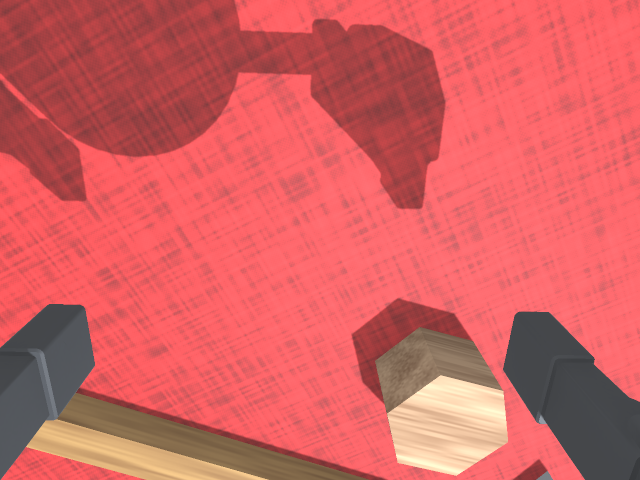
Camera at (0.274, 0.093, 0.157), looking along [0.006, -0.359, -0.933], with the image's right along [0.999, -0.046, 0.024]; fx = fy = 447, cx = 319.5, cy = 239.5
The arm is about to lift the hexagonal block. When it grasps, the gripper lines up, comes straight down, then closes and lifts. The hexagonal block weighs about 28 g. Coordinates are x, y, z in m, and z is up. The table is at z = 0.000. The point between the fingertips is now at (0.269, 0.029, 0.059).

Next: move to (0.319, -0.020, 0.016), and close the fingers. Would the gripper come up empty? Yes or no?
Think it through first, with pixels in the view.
Open fingertips: (303, 374) and (576, 377)
Their height above the table: 0.016 m
Way in: clear.
The fingers overlap it by 0.015 m from their tips.
Width at the pads: 0.043 m
Once gripped, the pads press on it about 5° from head-on.
Weight: about 28 g
Center of mass: (437, 398), 0.011 m horizontally from the middle of where it's gripped
The pads can hold that.
Answer: No

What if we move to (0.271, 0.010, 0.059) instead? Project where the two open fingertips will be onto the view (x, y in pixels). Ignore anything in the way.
(114, 394) and (508, 397)

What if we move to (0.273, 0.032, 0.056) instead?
(110, 315) and (519, 322)

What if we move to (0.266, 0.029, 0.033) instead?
(121, 288) and (464, 294)
